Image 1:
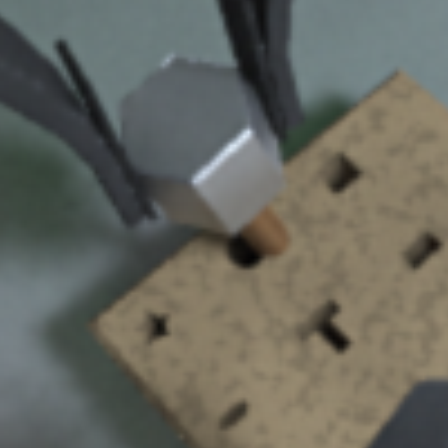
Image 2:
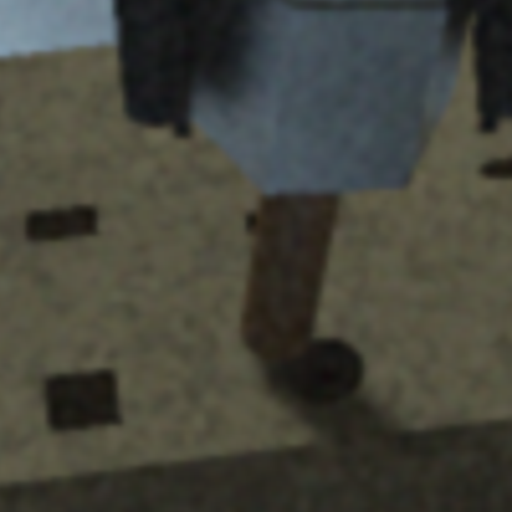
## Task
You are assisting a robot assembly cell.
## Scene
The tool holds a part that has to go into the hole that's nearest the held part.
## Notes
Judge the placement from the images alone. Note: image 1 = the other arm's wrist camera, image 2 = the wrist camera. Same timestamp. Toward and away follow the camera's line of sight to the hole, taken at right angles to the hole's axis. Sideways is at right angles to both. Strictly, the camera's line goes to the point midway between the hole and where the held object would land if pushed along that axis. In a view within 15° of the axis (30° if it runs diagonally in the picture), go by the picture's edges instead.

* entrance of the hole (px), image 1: (247, 248)
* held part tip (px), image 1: (271, 240)
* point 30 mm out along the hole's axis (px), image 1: (211, 162)
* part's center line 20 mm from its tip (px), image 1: (236, 192)
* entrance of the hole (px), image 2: (323, 369)
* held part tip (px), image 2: (276, 332)
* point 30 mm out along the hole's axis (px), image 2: (322, 117)
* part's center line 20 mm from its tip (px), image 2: (304, 170)
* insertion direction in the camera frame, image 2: [0.03, 0.58, 0.82]
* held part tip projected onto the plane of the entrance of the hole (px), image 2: (276, 349)
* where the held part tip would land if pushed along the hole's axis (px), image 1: (274, 246)

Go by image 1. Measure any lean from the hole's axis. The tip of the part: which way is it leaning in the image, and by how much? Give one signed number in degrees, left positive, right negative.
-8°

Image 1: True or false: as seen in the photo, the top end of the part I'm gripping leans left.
True

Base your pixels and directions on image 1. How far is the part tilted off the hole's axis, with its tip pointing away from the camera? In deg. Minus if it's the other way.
1

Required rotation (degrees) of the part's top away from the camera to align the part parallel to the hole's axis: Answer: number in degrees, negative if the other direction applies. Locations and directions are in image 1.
1
